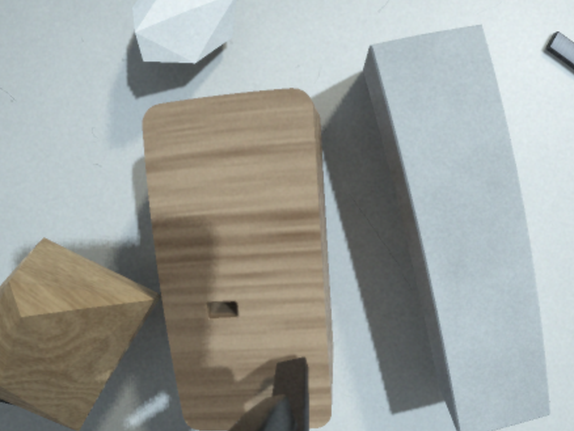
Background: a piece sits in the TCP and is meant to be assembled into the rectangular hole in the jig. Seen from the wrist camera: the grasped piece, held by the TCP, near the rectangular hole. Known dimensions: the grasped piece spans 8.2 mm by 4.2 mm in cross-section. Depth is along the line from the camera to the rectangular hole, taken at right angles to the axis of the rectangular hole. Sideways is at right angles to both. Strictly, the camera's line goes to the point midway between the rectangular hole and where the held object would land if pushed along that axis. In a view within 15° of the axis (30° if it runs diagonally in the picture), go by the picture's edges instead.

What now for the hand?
Swing the piece's tail end 3° left, pivoting on its tip. Roll it 10° clockwise, as seen from its tail end. Move the piece 23.5 mm left and 4.1 mm towards the camera. Then slide it straight in.

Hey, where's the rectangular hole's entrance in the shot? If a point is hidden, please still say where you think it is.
(222, 310)

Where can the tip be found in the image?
(292, 366)

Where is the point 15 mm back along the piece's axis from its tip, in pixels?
(290, 390)

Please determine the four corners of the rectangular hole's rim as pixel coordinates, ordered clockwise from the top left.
(206, 303), (236, 301), (238, 317), (208, 319)

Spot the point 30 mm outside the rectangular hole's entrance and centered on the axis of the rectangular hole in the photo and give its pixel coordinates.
(192, 352)

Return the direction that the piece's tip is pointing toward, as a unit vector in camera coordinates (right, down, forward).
[-0.06, -0.33, 0.94]

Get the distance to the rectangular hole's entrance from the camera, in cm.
14.0 cm

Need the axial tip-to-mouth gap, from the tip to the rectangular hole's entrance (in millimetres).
6.3

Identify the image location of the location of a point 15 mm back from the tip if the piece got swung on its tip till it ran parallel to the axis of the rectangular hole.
(287, 391)

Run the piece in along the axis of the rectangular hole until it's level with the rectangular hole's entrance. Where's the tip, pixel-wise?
(294, 356)

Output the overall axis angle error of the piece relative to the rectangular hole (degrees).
3
